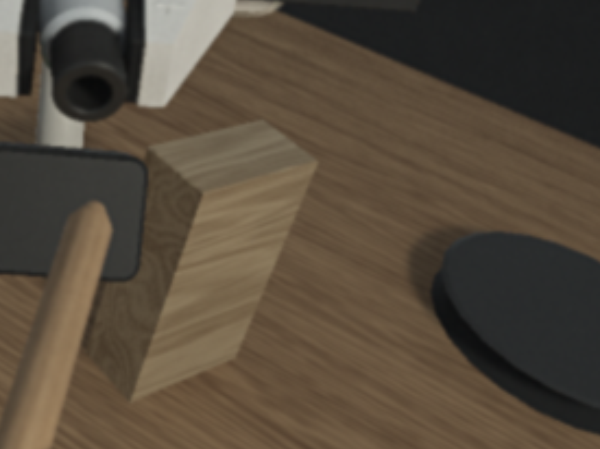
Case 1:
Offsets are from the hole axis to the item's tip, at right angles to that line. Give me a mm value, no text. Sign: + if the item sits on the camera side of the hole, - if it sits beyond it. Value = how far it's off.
1.4
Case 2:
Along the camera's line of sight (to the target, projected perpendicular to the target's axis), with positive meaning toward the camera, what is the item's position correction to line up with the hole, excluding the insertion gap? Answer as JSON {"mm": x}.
{"mm": -1.4}
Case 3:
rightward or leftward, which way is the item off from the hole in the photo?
leftward
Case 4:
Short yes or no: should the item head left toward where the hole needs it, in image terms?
No
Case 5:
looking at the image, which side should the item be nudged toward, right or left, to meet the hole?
right
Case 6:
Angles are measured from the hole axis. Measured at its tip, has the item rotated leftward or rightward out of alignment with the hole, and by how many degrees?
Rightward, 16°
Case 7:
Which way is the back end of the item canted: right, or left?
It's canted left.
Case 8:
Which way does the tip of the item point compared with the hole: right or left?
Right
